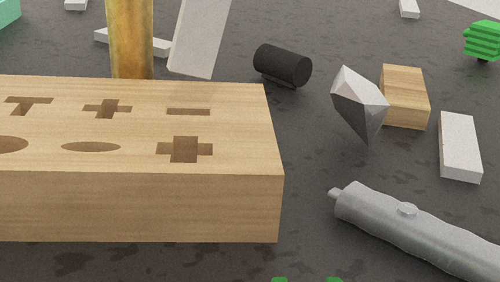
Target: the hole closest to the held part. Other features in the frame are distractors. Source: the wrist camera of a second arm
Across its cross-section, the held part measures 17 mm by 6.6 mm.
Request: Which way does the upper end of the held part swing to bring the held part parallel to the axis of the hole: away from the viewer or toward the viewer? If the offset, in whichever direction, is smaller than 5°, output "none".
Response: Toward

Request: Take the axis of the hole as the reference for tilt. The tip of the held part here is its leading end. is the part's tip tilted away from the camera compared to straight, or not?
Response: no

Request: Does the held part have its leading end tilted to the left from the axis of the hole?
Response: Yes

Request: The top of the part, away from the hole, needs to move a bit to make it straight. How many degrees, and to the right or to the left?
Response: 14° to the left

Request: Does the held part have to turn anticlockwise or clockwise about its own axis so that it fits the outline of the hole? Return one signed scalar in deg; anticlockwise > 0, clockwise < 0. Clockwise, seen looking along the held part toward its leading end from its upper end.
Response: -13

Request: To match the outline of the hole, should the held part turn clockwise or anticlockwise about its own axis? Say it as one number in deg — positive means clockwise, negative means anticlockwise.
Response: 13

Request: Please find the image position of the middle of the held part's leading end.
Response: (188, 73)

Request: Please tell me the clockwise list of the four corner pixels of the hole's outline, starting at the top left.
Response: (167, 106), (209, 107), (209, 115), (165, 113)

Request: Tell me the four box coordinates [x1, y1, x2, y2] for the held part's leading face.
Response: [166, 67, 210, 80]

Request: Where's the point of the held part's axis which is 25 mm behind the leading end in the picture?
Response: (204, 11)

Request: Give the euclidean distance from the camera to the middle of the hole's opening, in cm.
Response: 21.3 cm

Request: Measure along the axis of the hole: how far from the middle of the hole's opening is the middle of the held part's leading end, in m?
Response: 0.016 m

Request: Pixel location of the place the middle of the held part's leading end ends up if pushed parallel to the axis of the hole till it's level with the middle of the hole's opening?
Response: (188, 110)
